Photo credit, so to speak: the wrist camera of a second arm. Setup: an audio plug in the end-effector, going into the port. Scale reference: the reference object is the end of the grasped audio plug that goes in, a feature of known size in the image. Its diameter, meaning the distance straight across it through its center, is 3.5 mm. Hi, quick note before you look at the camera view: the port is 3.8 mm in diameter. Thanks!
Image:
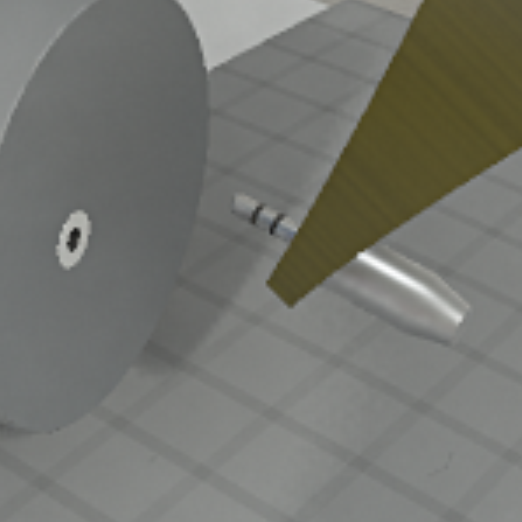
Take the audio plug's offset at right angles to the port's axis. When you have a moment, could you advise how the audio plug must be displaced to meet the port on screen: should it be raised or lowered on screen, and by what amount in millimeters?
Lowered, 12 mm
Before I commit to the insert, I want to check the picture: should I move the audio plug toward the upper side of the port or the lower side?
Move it toward the lower side in the picture.
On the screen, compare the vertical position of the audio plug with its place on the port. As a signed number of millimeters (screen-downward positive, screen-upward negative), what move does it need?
+12 mm
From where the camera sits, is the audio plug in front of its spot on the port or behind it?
behind
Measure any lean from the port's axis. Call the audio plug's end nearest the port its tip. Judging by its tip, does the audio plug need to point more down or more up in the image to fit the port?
down
